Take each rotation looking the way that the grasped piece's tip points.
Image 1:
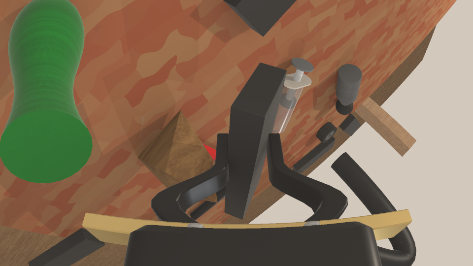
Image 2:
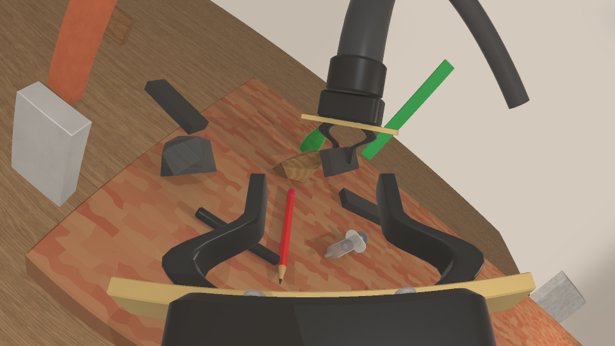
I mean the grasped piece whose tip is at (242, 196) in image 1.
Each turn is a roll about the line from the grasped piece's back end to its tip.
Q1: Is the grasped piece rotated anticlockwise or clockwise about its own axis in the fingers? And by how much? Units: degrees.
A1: 22° clockwise
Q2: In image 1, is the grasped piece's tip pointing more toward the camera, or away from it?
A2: Away
